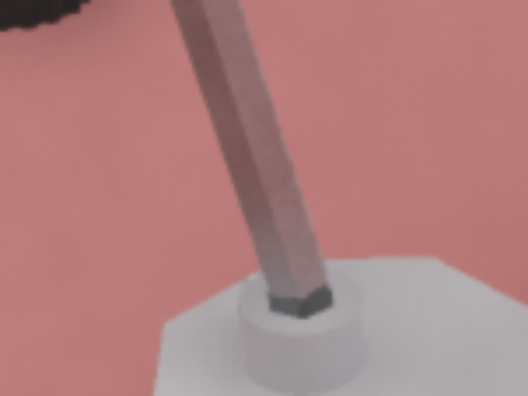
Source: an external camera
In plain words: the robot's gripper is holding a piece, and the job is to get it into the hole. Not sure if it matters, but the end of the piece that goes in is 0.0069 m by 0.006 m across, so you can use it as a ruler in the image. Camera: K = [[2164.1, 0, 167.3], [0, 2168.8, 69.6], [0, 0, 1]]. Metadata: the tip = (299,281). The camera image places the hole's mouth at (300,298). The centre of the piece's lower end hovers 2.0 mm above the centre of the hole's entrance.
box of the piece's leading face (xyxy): [274, 265, 324, 299]
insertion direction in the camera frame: [0.07, 0.88, 0.47]
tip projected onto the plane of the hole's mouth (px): (300,298)
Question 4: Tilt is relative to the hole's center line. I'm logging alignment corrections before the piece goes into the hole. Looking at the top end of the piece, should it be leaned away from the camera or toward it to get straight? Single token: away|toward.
away
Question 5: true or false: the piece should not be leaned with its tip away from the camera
true
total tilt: 13°
